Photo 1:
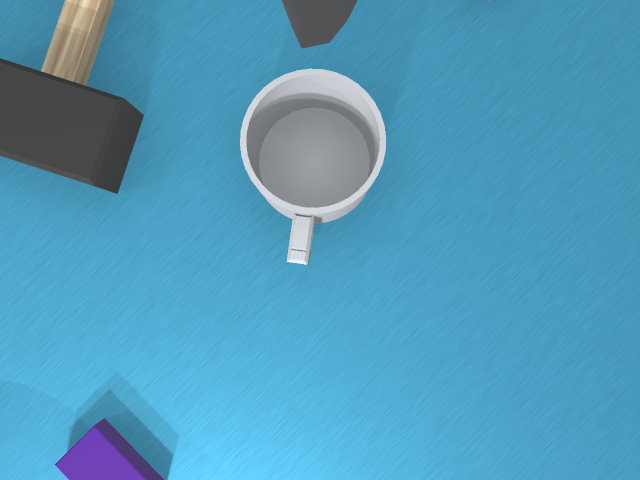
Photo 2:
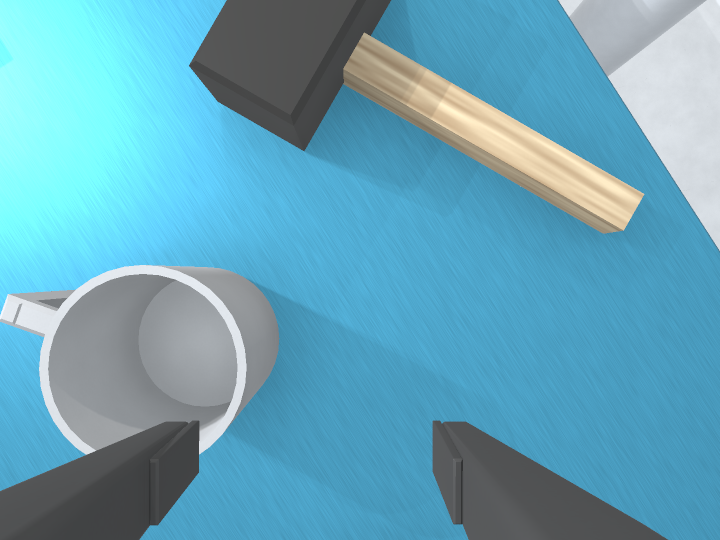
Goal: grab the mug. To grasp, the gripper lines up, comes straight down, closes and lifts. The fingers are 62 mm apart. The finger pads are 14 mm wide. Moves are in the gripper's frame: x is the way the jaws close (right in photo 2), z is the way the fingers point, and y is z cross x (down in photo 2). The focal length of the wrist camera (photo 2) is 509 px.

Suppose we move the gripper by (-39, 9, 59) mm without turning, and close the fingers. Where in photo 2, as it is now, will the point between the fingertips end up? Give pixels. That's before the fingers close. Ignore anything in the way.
(225, 418)

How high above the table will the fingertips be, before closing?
92 mm

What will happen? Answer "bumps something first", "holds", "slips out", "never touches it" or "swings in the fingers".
never touches it
